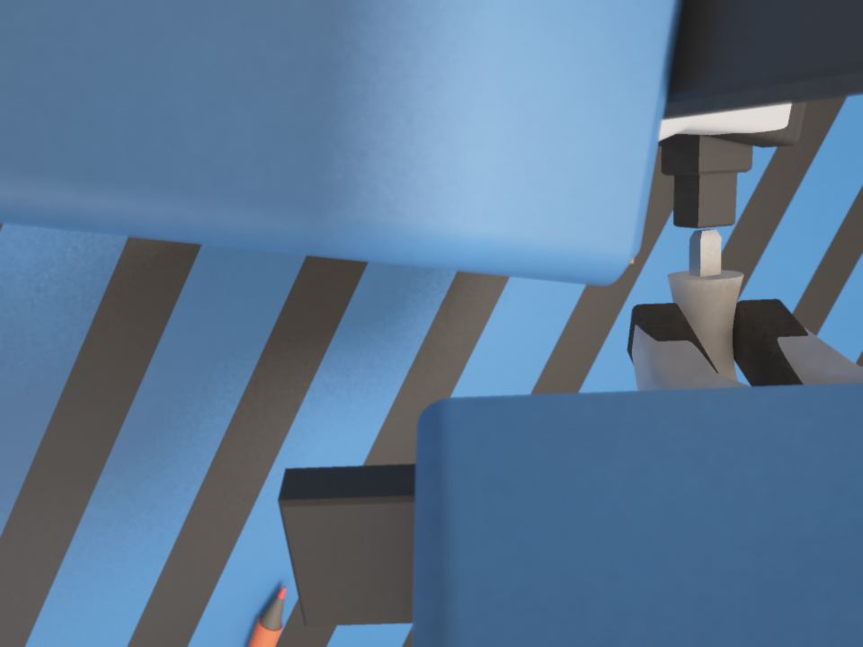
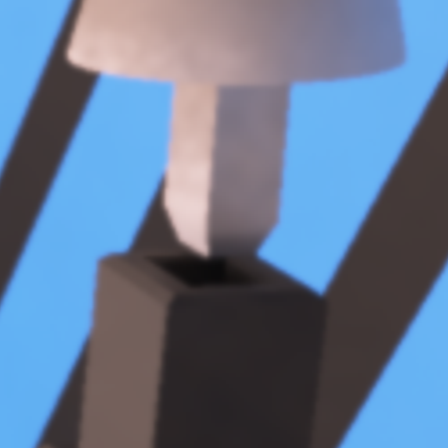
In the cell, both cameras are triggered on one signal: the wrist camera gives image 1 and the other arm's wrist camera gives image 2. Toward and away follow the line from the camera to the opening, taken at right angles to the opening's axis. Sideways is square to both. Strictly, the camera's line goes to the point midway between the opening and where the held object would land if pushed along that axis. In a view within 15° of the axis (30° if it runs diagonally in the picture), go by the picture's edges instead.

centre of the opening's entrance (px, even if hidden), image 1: (703, 226)
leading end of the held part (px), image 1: (705, 230)
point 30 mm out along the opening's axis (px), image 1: (698, 399)
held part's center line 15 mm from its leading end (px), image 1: (704, 318)
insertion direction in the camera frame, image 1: [-0.05, -0.98, -0.21]
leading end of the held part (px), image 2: (217, 246)
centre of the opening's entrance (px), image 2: (210, 270)
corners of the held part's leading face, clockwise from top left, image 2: (179, 240), (227, 237), (256, 254), (207, 256)
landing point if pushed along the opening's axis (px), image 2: (215, 264)
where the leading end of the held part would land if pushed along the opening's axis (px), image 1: (705, 225)

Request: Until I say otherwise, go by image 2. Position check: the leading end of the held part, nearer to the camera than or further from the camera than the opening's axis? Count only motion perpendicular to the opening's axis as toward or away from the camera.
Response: further

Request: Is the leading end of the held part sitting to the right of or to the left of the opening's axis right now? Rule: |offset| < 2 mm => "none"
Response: none

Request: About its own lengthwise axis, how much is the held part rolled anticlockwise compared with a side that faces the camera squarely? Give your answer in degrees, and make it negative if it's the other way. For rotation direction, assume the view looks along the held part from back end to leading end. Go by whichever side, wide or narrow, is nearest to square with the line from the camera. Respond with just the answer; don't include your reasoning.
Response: 22.2

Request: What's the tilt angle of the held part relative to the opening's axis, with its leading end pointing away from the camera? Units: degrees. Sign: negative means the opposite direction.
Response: -0.1

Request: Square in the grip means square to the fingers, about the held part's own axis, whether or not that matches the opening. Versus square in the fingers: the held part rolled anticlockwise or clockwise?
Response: clockwise

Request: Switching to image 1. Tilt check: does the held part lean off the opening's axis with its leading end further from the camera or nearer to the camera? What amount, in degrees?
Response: 0.5° further
